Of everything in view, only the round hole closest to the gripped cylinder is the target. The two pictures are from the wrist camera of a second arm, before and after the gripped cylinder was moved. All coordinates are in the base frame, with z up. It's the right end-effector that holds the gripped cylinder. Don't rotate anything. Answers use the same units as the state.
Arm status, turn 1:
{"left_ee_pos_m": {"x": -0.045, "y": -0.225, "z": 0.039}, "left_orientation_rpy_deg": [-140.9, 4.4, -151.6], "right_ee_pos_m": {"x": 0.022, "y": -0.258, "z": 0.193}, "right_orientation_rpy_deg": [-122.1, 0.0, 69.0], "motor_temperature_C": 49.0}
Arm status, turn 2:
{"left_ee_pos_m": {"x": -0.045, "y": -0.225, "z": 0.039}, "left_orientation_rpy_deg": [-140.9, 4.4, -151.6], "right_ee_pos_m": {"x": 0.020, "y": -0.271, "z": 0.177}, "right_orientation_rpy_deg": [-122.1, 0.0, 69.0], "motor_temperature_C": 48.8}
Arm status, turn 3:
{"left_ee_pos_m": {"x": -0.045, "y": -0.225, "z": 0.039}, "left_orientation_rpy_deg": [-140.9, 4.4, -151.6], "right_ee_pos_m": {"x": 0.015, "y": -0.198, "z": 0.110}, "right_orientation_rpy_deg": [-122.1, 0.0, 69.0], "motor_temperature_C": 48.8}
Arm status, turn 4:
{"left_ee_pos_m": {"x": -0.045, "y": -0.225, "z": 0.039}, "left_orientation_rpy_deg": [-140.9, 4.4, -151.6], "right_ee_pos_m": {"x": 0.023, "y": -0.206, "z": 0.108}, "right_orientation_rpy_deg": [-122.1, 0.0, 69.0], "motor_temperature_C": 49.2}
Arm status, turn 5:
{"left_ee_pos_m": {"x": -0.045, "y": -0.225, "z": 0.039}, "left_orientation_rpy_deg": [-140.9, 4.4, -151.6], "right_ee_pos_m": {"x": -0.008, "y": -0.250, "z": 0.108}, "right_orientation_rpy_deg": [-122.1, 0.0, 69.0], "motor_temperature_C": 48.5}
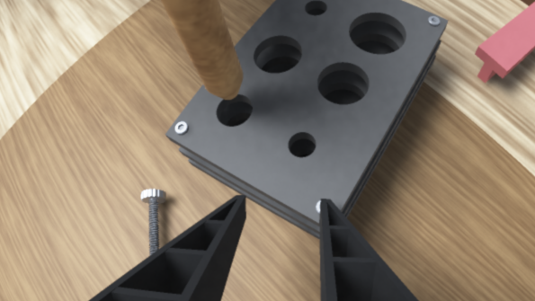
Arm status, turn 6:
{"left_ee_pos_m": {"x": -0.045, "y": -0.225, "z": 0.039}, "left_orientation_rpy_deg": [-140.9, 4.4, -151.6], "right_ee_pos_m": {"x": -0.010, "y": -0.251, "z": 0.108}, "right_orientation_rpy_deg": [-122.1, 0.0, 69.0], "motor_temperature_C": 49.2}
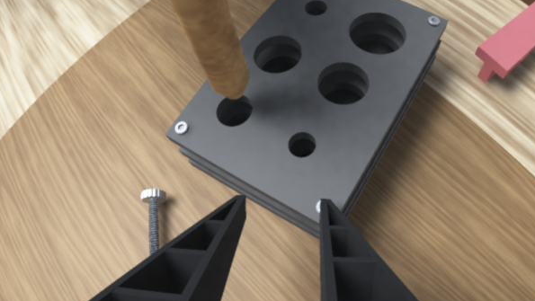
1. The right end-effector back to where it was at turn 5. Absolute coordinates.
{"x": -0.008, "y": -0.250, "z": 0.108}

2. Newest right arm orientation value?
[-122.1, 0.0, 69.0]
